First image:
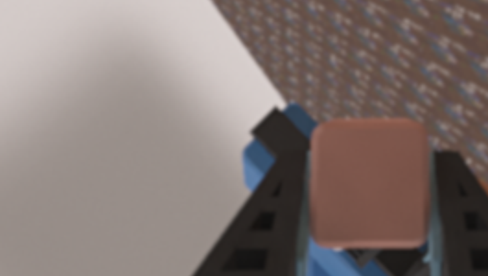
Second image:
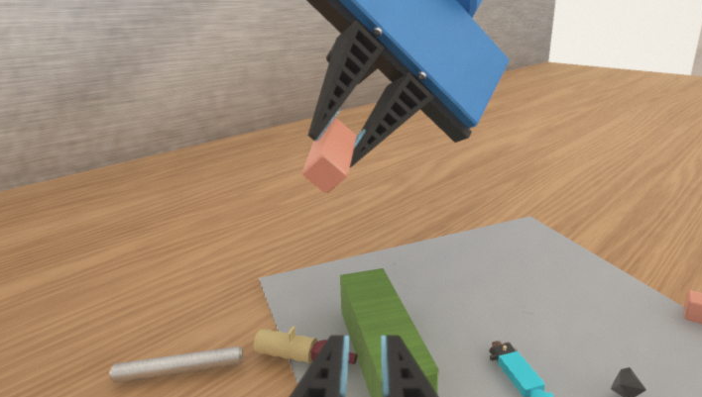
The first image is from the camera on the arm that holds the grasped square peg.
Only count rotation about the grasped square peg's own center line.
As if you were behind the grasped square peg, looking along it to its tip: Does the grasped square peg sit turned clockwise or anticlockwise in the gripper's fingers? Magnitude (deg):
1° anticlockwise
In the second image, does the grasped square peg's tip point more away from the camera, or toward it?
toward
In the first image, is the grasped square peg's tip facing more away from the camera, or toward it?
away
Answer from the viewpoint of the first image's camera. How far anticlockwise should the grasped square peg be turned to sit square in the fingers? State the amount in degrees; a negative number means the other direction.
-1
